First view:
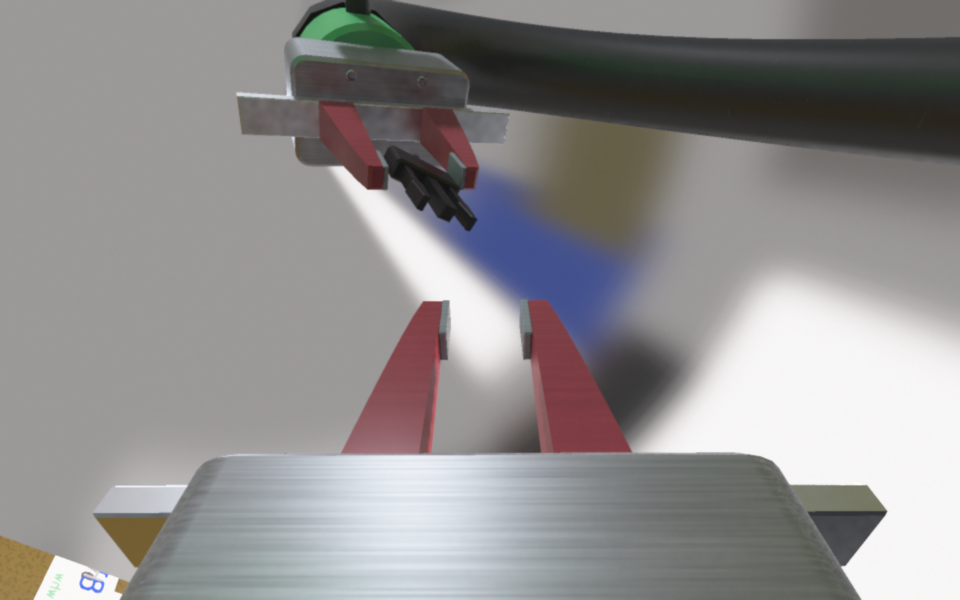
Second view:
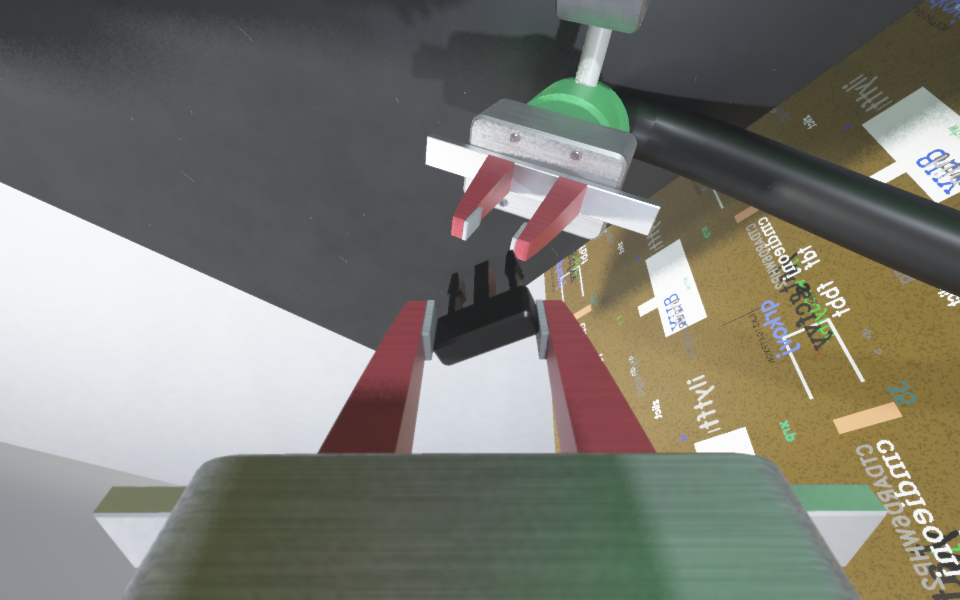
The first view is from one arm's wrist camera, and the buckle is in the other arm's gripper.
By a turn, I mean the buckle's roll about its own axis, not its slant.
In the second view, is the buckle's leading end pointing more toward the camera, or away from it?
away

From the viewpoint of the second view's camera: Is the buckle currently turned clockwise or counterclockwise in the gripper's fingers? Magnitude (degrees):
counterclockwise, 25 degrees

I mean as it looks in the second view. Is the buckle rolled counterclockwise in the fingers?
yes
